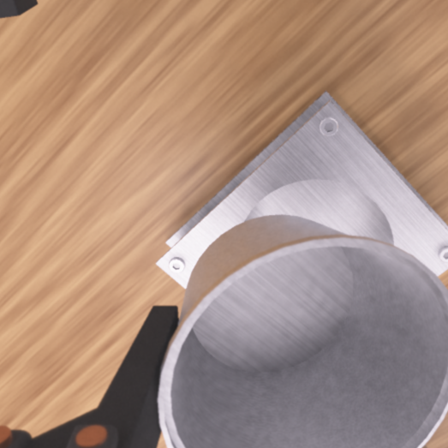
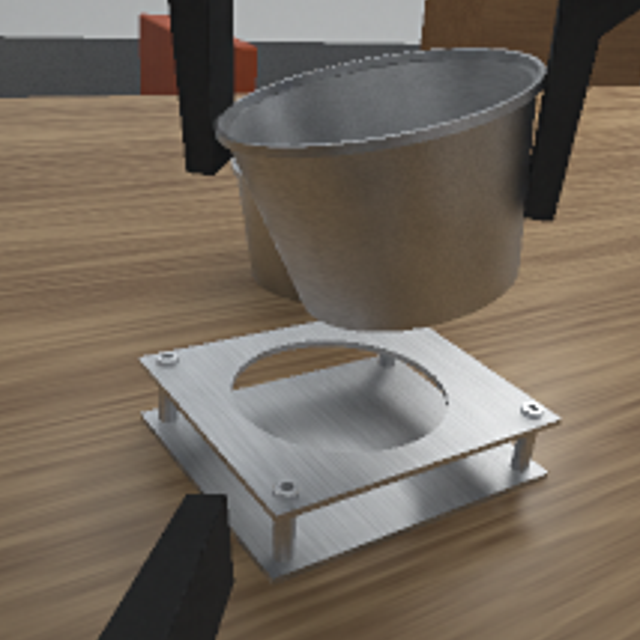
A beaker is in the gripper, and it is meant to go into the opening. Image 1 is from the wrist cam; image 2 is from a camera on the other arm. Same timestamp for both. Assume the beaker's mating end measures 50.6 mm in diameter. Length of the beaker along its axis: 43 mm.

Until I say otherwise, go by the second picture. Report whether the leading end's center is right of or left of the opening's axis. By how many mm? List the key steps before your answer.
Leading end at x=409, y=277, opening at x=341, y=390
Gap along the axis ≈ 35.6 mm
Pushed straight in, it lands at x=393, y=407
Its miss has a component of 53.2 px right
Scale that way ≈ 3.94 px/mm
Offset = 53.2 / 3.94 = 13.5 mm
So: 13.5 mm right
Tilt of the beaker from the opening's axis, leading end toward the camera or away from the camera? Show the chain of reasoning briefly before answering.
If it were straight, the beaker would be seen about 67° from end-on
It's seen about 65° from end-on
Its rear end leans 67 - 65 = 2° toward the camera, so its leading end points away from the camera
So: away
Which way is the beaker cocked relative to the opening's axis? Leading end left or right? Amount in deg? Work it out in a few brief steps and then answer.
Leading end at x=409, y=277
30 mm back along its center line: x=388, y=151
If it were straight, that would be at x=426, y=149
The difference has a component of 37.9 px left
At about 4.68 px/mm, that's 37.9 / 4.68 = 8.1 mm
Its rear end leans asin(8.1 / 30) = 16° that way, so its leading end points right
So: 16° right
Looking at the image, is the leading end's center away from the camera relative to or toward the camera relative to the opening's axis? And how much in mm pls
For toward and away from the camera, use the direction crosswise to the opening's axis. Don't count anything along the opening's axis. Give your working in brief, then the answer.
The second picture: leading end at x=409, y=277, opening at x=341, y=390
The first picture: leading end at x=273, y=298, opening at x=315, y=253
Let g be the gap along the axis, d the offset away from the second picture's camera, and s the offset to the right in the second picture
s ≈ 13.5 mm
In the second picture it looks 27.6 mm out along the axis: 0.86 g + 0.51 d - 0.02 s = 27.6
In the first picture it looks 11.3 mm out along the axis: 0.46 g + 0.89 d - 0.01 s = 11.3
Solving: g = 35.7 mm, d = -5.6 mm
So: 5.6 mm toward
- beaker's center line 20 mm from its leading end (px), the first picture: x=292, y=333
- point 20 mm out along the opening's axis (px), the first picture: x=318, y=282
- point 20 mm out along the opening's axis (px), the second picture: x=347, y=321
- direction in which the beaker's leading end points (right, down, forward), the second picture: [0.15, 0.84, 0.53]
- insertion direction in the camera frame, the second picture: [-0.12, 0.86, 0.49]
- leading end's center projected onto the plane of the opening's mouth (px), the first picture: x=275, y=243
